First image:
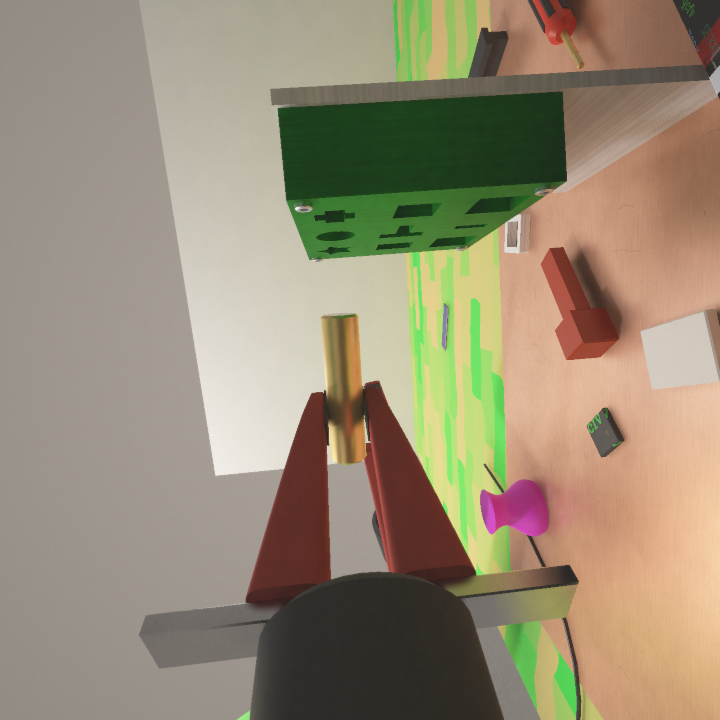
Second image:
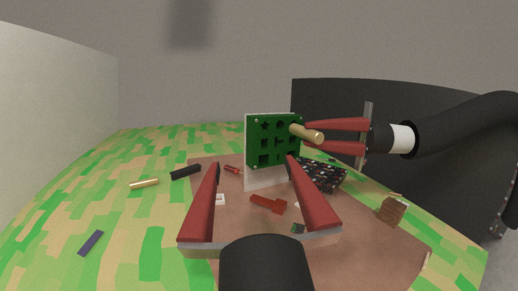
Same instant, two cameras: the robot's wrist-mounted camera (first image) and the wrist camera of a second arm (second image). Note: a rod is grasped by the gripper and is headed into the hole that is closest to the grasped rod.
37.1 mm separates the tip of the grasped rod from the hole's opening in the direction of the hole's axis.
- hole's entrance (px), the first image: (335, 236)
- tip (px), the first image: (339, 314)
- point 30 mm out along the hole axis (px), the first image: (341, 299)
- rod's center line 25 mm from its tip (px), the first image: (342, 365)
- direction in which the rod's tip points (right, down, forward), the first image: [-0.06, -0.98, -0.18]
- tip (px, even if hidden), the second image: (293, 128)
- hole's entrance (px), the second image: (280, 125)
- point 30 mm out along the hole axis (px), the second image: (289, 128)
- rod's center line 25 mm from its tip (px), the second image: (301, 131)
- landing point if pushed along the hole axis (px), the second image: (281, 124)
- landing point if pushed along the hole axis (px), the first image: (332, 235)
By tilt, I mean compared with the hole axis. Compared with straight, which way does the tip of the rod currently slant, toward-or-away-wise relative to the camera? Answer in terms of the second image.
Away from the camera
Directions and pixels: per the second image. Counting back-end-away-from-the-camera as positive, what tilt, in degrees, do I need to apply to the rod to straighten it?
7 degrees
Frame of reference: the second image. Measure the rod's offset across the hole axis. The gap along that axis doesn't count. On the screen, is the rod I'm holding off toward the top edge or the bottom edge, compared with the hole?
top
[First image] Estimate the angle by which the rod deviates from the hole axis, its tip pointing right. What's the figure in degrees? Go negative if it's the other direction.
1
